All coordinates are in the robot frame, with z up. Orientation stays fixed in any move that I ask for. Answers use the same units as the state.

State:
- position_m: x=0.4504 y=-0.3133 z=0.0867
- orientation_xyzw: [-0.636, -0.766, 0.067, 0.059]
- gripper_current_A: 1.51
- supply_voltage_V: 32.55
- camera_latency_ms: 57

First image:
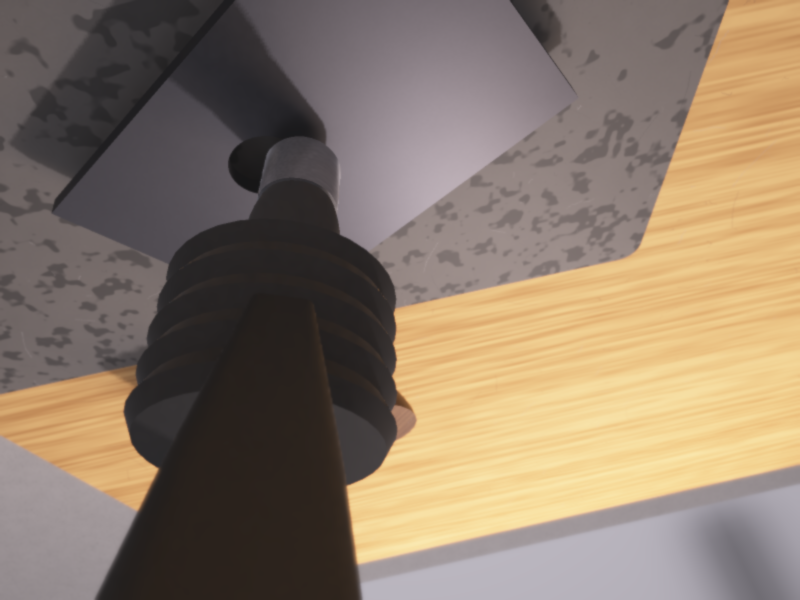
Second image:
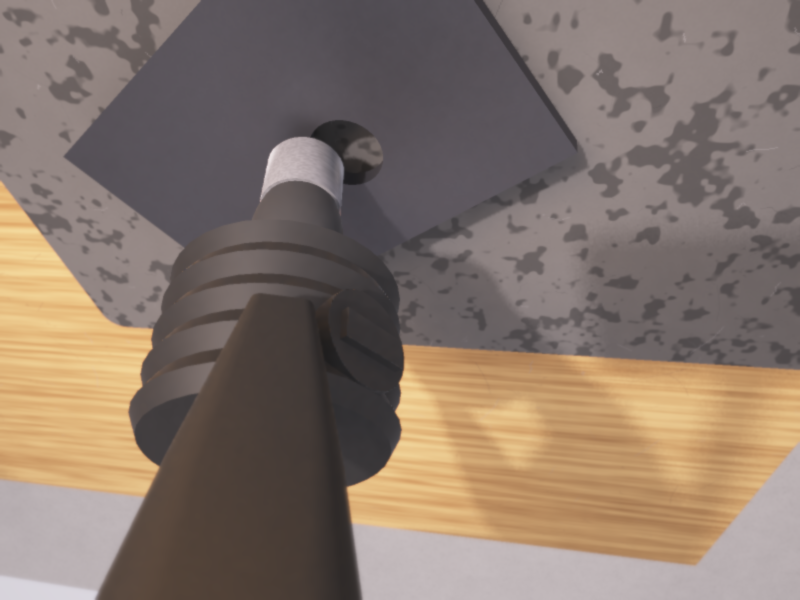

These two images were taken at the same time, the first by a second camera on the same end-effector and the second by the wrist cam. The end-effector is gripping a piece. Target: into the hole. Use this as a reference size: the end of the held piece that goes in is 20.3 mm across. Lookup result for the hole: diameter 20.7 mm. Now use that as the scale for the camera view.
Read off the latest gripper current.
1.51 A
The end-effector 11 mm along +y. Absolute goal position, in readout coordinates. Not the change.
x=0.4504 y=-0.3023 z=0.0867
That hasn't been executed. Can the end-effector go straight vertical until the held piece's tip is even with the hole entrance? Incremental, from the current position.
x=0.0000 y=0.0000 z=-0.0043
